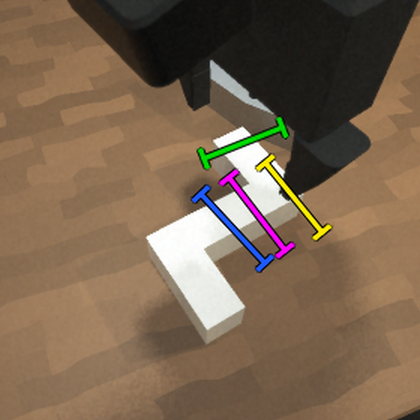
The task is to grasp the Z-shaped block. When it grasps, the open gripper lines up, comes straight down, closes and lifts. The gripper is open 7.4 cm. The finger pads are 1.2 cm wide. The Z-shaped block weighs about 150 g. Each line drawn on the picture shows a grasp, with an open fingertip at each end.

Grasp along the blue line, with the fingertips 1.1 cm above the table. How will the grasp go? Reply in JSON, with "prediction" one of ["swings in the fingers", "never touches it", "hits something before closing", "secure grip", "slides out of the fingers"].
{"prediction": "secure grip"}
